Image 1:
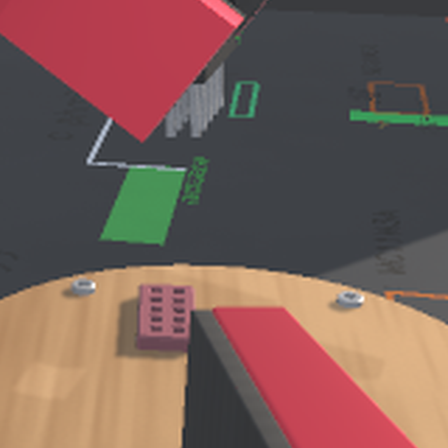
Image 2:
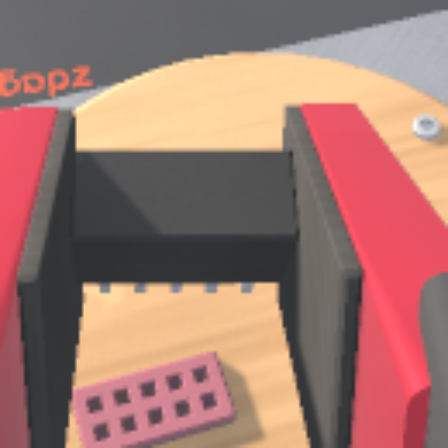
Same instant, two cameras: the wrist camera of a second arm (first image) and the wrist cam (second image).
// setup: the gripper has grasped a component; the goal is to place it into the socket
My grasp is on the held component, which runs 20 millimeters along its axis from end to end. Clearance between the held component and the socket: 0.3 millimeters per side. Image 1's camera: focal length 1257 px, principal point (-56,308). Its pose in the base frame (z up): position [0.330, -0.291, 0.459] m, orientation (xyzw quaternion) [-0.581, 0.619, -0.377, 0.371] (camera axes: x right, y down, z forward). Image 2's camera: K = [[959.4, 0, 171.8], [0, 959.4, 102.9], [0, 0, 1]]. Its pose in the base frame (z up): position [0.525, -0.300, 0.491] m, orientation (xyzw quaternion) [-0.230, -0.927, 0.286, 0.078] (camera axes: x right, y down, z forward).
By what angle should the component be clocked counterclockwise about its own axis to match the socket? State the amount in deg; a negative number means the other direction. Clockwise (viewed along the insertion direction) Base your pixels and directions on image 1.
+15

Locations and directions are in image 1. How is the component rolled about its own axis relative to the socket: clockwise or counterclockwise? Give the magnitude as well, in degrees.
15 deg clockwise

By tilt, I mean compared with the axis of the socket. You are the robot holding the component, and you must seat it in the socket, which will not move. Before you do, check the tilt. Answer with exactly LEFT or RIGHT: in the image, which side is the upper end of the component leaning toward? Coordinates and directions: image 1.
LEFT

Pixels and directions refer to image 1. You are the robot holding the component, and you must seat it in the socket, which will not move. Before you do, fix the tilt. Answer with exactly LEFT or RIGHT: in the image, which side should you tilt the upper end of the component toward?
RIGHT

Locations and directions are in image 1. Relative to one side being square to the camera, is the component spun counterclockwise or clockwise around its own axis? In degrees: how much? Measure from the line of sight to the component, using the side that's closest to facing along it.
15 deg clockwise

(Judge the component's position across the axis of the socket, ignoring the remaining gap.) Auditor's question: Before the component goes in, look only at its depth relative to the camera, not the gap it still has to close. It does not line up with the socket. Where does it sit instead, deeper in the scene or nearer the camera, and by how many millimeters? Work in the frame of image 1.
Nearer the camera, 3 mm

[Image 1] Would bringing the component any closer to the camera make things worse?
Yes
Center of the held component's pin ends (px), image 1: (196,121)
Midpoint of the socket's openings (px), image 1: (166,309)
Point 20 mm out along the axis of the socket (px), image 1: (174,192)
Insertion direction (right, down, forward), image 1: [0.02, 0.90, 0.44]
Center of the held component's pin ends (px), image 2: (175,271)
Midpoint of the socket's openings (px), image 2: (152,402)
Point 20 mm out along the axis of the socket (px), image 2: (152,346)
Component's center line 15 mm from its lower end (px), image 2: (181,215)
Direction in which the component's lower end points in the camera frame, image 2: [-0.03, 0.48, 0.88]
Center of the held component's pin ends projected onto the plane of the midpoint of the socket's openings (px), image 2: (171,377)
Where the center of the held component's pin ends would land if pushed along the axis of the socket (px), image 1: (182,318)
